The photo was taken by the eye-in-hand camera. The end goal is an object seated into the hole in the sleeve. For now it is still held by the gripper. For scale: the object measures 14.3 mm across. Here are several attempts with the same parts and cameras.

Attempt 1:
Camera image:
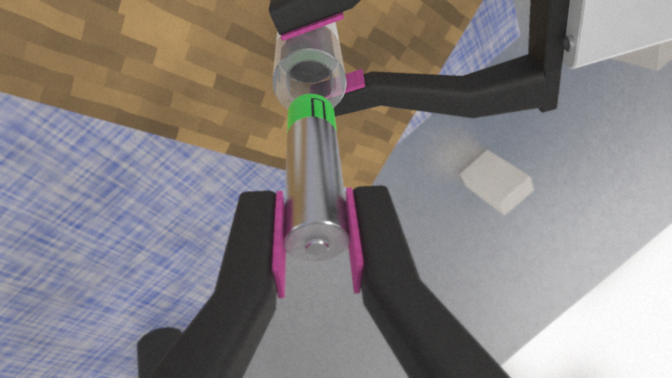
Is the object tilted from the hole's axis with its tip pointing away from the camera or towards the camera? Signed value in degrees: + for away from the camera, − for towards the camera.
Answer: 0
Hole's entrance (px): (309, 85)
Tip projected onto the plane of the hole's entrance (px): (310, 98)

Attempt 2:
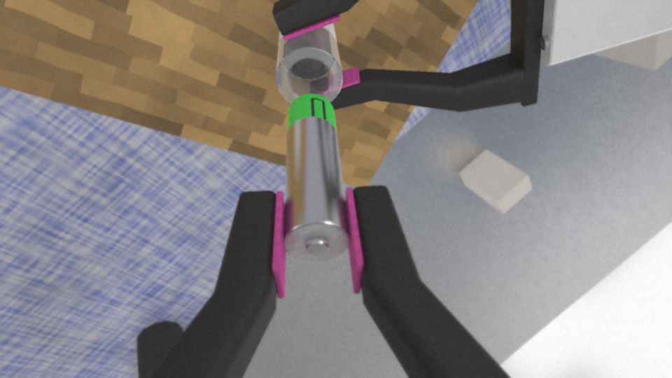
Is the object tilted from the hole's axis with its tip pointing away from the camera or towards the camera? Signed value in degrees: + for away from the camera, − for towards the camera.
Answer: 0
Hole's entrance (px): (309, 80)
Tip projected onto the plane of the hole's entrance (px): (309, 80)

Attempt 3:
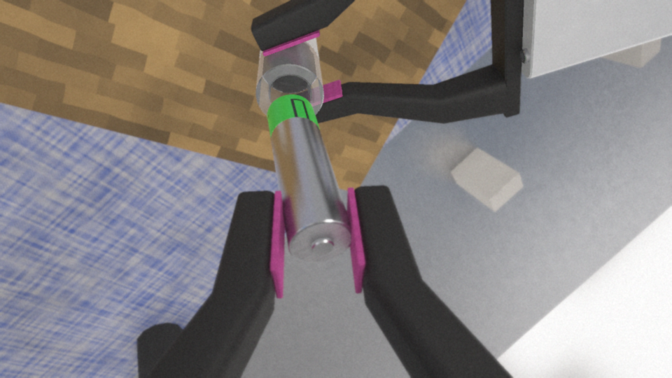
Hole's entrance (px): (290, 96)
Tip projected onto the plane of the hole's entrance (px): (289, 87)
